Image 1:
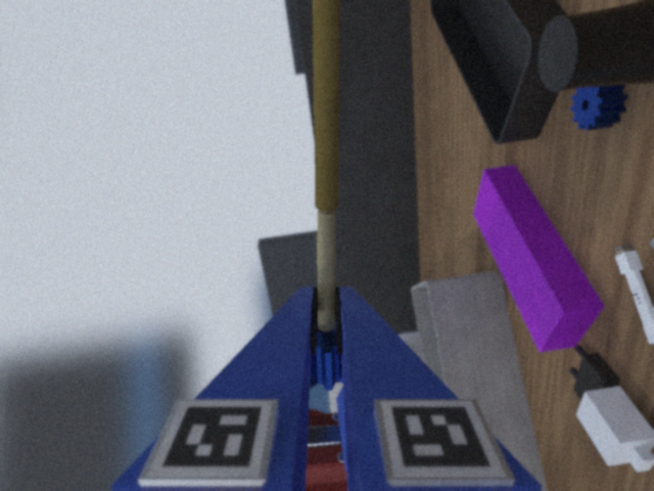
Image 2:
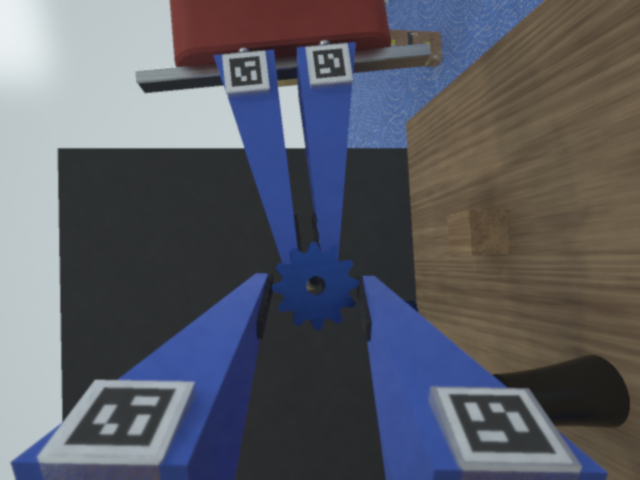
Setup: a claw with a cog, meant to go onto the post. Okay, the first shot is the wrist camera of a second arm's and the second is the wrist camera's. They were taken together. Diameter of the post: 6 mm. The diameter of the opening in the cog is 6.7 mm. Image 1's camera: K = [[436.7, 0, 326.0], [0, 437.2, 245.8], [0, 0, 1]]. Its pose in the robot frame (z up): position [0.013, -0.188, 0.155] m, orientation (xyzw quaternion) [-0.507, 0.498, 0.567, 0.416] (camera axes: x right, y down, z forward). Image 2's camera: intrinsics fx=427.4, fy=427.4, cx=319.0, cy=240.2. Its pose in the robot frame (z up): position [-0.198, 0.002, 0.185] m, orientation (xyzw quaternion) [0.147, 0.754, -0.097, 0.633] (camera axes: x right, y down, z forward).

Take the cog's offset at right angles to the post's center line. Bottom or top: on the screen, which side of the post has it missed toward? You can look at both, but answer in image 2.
bottom
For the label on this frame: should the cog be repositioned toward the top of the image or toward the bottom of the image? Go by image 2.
Top
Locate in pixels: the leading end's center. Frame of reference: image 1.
(325, 327)
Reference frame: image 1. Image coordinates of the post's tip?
(326, 329)
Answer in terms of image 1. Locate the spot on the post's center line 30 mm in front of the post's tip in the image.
(326, 396)
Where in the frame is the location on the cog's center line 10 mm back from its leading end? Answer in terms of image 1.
(326, 350)
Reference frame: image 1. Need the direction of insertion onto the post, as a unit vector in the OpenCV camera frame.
[0.00, -0.93, -0.37]
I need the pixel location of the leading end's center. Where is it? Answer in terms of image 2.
(313, 286)
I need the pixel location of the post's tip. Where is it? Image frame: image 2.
(313, 280)
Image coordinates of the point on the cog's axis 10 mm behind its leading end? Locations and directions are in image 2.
(315, 285)
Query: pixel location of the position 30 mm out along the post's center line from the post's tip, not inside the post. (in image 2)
(316, 277)
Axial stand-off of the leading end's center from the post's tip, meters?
0.0007 m
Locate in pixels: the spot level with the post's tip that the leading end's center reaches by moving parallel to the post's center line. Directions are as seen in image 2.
(313, 286)
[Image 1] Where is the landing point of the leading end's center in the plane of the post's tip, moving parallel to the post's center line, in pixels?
(325, 326)
